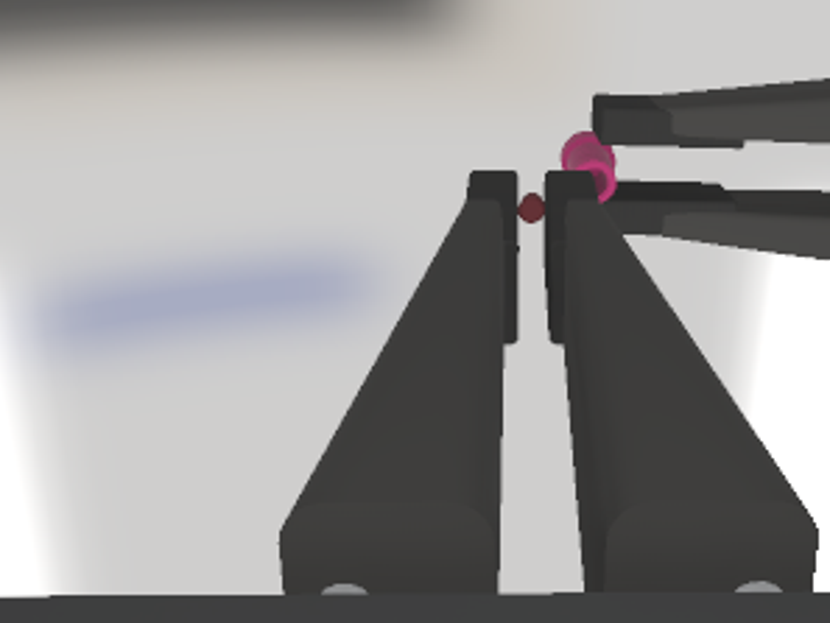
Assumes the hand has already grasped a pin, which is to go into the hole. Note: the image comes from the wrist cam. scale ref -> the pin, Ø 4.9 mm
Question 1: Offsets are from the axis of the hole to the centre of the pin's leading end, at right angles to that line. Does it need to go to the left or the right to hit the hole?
right
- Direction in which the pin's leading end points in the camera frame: [0.00, 0.00, 1.00]
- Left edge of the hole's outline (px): [579, 185]
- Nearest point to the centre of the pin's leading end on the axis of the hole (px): [595, 189]
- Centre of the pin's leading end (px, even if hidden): [532, 202]
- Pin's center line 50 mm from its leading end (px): [531, 210]
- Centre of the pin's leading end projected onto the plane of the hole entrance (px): [532, 196]
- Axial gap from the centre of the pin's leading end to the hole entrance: 5.3 mm
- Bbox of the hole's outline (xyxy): [579, 169, 608, 197]
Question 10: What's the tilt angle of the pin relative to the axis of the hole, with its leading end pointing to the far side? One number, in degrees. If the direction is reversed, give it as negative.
16
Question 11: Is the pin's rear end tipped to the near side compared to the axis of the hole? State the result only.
Yes
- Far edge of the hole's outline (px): [595, 196]
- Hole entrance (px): [593, 183]
